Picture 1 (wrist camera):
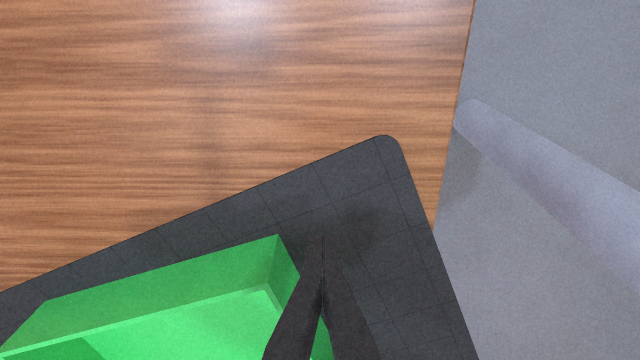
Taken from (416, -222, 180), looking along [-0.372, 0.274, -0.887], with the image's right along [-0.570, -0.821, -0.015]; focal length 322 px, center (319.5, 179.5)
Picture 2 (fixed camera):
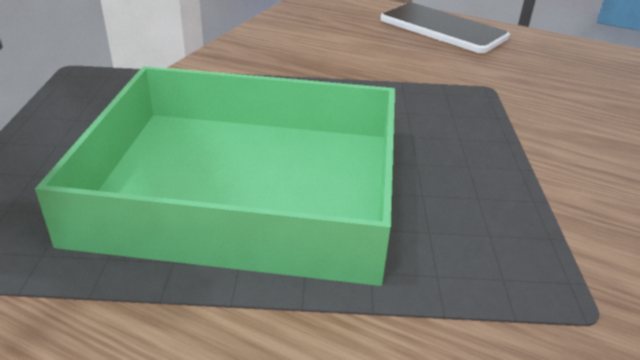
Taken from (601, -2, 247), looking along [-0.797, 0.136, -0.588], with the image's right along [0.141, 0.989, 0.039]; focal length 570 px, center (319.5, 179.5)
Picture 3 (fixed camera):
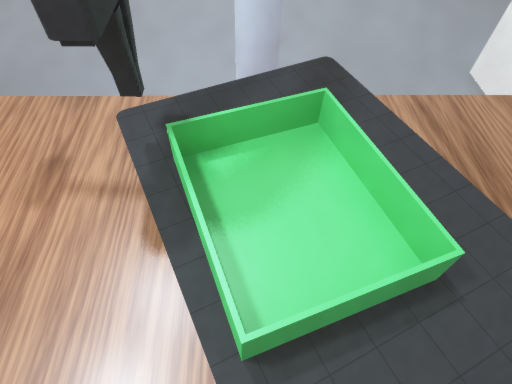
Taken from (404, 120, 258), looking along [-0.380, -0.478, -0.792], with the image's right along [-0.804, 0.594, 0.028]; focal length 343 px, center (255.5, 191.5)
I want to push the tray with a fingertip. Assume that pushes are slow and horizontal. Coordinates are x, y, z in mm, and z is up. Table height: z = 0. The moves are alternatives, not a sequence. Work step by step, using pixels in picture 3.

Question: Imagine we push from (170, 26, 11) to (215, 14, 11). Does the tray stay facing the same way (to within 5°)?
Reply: Center of mass: (291, 202)
Path: (386, 174) to (344, 187)
Looking along the push, its line passes 1 mm right of the center of mass.
That leaves almost no lever to turn it.
Answer: Yes.

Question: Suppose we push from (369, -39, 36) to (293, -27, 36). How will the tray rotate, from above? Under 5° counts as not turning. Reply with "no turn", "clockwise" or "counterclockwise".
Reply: Center of mass: (291, 202)
Path: (162, 213) to (250, 179)
Looking along the push, its line passes 24 mm left of the center of mass.
Pushing on the left turns it clockwise.
Answer: clockwise
